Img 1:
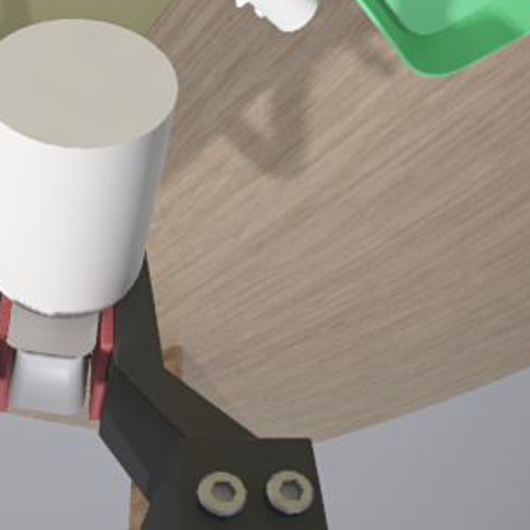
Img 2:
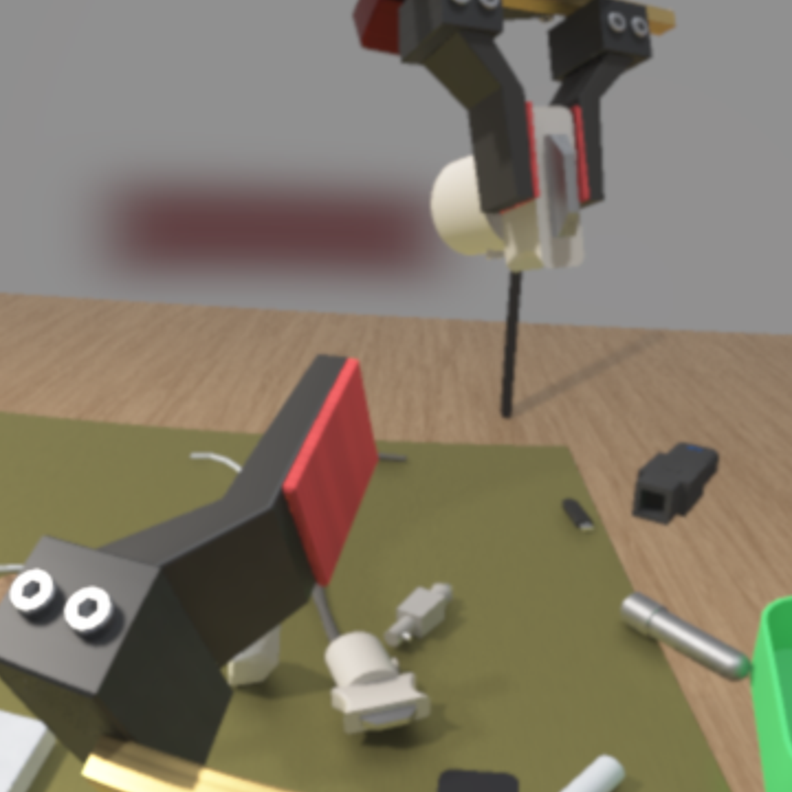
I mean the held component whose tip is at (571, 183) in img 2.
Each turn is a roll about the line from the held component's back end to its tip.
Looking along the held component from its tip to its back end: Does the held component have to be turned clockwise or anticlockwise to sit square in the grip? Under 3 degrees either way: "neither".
clockwise

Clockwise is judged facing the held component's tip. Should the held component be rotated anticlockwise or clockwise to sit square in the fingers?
clockwise

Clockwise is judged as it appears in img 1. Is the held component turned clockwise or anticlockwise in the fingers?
clockwise

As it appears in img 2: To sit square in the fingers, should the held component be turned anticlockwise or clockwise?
clockwise
